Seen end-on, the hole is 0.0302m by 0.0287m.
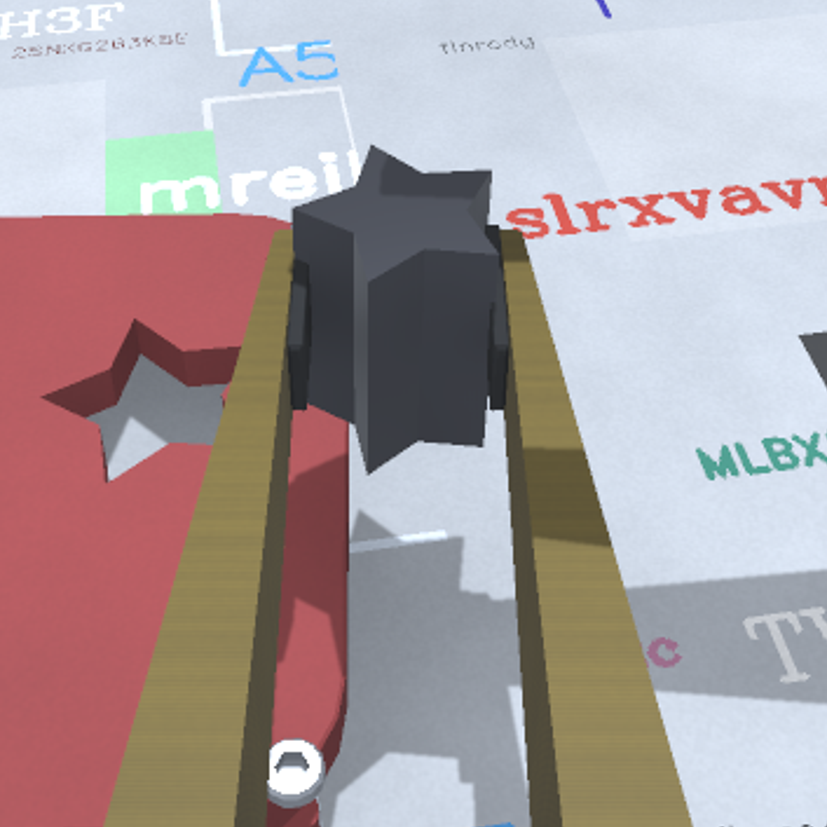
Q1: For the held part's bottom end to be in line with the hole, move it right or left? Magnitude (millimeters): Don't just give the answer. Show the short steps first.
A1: Leading end at [399, 401], hole at [157, 395]
Gap along the axis ≈ 8.9 mm
Pushed straight in, it lands at [399, 447]
Its miss has a component of 237.6 px right
Scale that way ≈ 7.56 px/mm
Offset = 237.6 / 7.56 = 31.4 mm
Answer: 31.4 mm left
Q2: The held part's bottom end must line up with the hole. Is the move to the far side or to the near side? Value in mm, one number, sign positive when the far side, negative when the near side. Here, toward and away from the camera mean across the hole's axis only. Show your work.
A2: Leading end at [399, 401], hole at [157, 395]
Gap along the axis ≈ 8.9 mm
Pushed straight in, it lands at [399, 447]
Its miss has a component of 75.4 px to the near side
Scale that way ≈ 5.68 px/mm
Offset = 75.4 / 5.68 = 13.3 mm
Answer: +13.3
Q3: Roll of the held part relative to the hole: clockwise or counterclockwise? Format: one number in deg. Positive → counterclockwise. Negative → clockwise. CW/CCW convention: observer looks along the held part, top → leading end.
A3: -1
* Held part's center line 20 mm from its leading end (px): [402, 285]
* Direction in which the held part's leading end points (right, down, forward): [-0.02, 0.77, 0.64]
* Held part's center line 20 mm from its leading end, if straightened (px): [400, 285]
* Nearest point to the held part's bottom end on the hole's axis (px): [149, 349]
